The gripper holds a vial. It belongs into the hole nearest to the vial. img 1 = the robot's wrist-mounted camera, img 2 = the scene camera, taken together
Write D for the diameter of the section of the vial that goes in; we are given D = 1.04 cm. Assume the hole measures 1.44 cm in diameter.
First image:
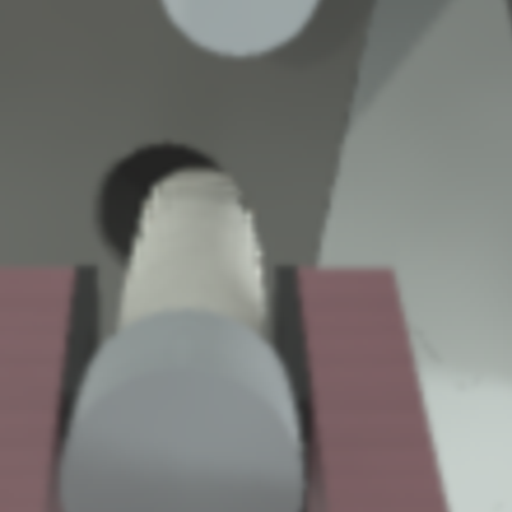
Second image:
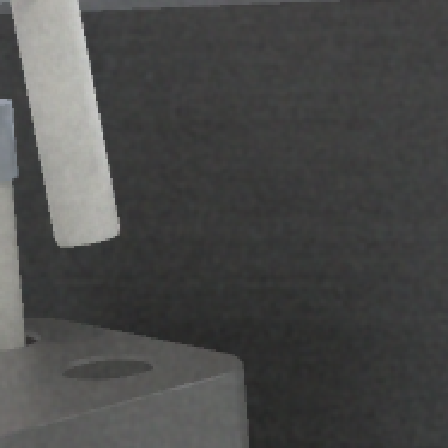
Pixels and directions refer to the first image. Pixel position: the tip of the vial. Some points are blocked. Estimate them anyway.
(198, 222)
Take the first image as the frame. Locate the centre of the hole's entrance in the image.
(166, 210)
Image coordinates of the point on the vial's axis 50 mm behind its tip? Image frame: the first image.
(189, 369)
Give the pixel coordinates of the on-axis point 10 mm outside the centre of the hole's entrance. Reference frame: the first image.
(167, 239)
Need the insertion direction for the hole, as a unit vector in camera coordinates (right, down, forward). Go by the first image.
[-0.02, -0.38, 0.92]
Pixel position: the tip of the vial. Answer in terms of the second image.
(88, 240)
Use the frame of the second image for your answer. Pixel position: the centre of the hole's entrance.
(107, 366)
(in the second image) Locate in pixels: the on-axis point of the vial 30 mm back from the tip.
(53, 52)
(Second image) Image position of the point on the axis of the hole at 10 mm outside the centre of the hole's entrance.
(102, 303)
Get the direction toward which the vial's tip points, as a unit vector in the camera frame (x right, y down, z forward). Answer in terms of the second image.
[0.18, 0.98, 0.06]
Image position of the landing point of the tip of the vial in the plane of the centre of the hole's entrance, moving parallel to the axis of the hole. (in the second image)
(97, 359)
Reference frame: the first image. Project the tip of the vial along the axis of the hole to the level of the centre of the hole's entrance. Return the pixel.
(193, 168)
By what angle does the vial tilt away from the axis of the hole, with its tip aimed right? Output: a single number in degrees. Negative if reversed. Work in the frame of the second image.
6
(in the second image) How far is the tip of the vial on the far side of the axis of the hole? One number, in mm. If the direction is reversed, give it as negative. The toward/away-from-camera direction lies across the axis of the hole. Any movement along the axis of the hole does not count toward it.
5
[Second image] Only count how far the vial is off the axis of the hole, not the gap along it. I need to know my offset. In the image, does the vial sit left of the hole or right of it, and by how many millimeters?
Left of it, 1 mm
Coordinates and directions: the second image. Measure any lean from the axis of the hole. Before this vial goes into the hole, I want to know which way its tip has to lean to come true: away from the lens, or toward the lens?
Away from the lens
